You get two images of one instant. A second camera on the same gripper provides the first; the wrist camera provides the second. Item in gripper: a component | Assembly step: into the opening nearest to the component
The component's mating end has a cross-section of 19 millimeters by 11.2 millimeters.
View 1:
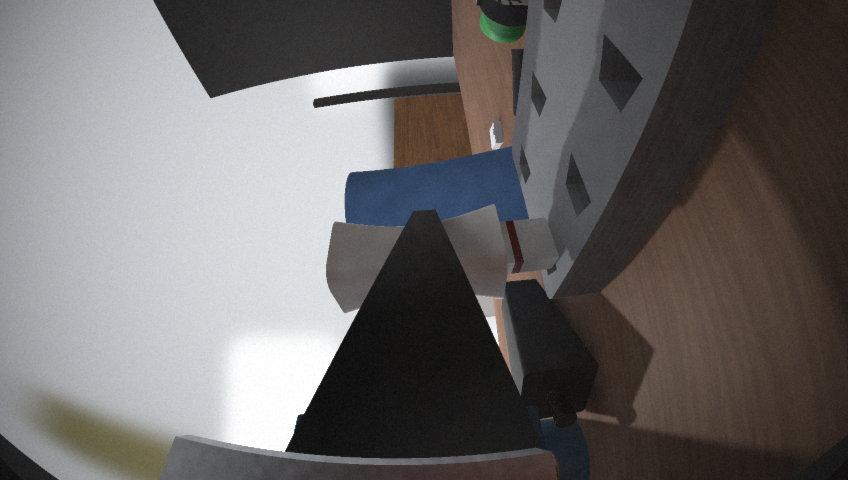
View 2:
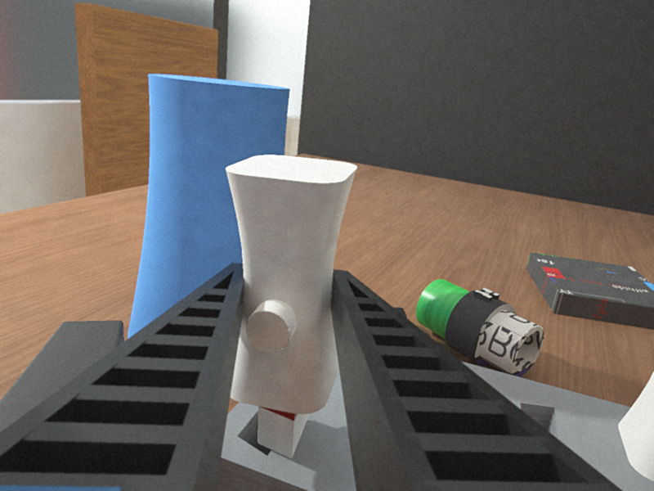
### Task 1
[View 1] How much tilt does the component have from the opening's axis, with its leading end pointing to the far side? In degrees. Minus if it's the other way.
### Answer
-1

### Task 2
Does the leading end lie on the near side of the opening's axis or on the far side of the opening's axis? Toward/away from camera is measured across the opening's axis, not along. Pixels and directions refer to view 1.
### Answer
near side

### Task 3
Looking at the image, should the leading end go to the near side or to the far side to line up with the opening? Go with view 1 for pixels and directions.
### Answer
far side

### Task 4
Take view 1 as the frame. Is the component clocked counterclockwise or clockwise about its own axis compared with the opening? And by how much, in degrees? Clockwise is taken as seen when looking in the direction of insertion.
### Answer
8° counterclockwise

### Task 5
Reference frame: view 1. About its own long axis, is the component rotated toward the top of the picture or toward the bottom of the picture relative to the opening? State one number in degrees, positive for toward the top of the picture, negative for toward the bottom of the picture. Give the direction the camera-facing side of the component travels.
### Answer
8
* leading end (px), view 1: [550, 246]
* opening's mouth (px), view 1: [547, 254]
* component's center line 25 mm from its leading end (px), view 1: [485, 253]
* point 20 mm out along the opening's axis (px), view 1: [498, 258]
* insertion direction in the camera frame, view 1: [1.00, -0.08, -0.04]
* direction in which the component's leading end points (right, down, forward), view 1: [0.99, -0.10, -0.06]
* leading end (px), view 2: [282, 433]
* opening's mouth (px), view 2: [264, 428]
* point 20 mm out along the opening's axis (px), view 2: [269, 371]
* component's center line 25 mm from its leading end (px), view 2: [286, 360]
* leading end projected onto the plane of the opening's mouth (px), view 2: [282, 434]
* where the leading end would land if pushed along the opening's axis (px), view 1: [551, 245]

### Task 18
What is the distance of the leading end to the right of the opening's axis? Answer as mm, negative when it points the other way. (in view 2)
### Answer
5.4

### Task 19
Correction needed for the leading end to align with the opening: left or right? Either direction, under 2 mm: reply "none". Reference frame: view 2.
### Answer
left
